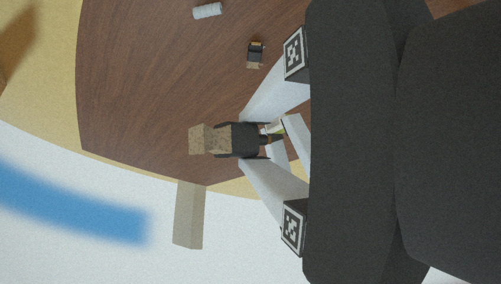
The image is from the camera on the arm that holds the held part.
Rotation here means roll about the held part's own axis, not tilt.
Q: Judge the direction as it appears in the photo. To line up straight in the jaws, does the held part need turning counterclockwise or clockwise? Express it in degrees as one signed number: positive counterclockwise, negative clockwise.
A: -5
